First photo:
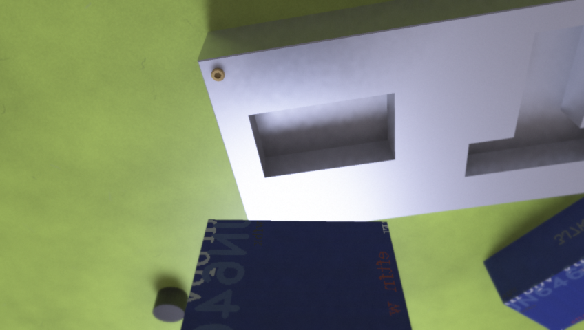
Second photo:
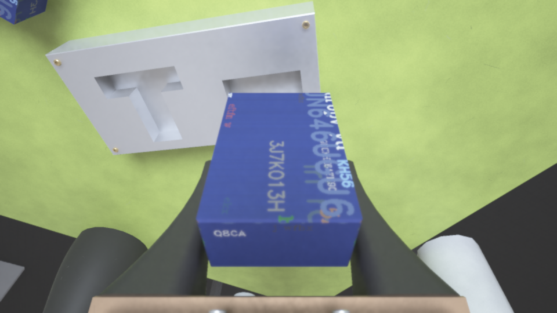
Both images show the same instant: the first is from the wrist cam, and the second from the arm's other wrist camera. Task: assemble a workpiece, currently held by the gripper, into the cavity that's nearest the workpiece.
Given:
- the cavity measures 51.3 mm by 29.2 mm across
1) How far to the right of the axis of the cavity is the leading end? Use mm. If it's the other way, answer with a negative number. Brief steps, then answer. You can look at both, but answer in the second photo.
Leading end at (279, 115), cavity at (264, 95)
Gap along the axis ≈ 43.3 mm
Pushed straight in, it lands at (282, 79)
Its miss has a component of 15.4 px to the right
Scale that way ≈ 1.52 px/mm
Offset = 15.4 / 1.52 = 10.1 mm
Final answer: 10.1

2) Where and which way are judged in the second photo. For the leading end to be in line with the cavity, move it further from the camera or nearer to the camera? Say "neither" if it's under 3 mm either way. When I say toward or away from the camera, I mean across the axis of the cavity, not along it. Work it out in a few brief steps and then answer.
The second photo: leading end at (279, 115), cavity at (264, 95)
The first photo: leading end at (297, 251), cavity at (324, 138)
Let g be the gap along the axis, d the offset away from the second photo's camera, and s the offset to the right in the second photo
s ≈ 10.1 mm
In the second photo it looks 9.0 mm out along the axis: 0.49 g + 0.87 d - 0.04 s = 9.0
In the first photo it looks 32.6 mm out along the axis: 0.57 g - 0.78 d - 0.25 s = 32.6
Solving: g = 43.2 mm, d = -13.5 mm
Final answer: further

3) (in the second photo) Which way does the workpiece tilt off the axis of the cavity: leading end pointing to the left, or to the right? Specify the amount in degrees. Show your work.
Leading end at (279, 115)
50 mm back along its center line: (279, 183)
If it were straight, that would be at (273, 182)
The difference has a component of 5.6 px to the right
At about 2.46 px/mm, that's 5.6 / 2.46 = 2.3 mm
Its tail end leans asin(2.3 / 50) = 3° that way, so its leading end points to the left
Final answer: 3° left

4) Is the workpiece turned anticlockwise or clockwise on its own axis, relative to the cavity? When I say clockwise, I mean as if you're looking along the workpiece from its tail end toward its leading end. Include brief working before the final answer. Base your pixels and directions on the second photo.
Across its leading end, its midline runs from (233, 115) to (324, 115)
Matched to the cavity, that would run from (234, 121) to (325, 109)
So it's rolled about 9° clockwise
Final answer: clockwise

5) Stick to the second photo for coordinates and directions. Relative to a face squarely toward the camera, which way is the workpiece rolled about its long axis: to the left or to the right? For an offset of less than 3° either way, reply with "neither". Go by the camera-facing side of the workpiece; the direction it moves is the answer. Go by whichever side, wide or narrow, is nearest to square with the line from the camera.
neither
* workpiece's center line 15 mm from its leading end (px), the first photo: (296, 293)
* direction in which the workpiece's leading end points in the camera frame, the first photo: [0.02, -0.60, 0.80]
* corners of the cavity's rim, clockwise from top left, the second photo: (221, 80), (300, 70), (304, 109), (233, 117)
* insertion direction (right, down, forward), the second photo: [0.04, -0.65, 0.76]
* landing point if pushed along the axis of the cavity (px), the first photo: (293, 164)

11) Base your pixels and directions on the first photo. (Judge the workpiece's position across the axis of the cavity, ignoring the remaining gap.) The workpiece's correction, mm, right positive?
13.0 mm

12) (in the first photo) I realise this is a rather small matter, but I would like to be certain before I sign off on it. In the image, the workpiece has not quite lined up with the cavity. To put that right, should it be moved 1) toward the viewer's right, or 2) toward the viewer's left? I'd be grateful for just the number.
1
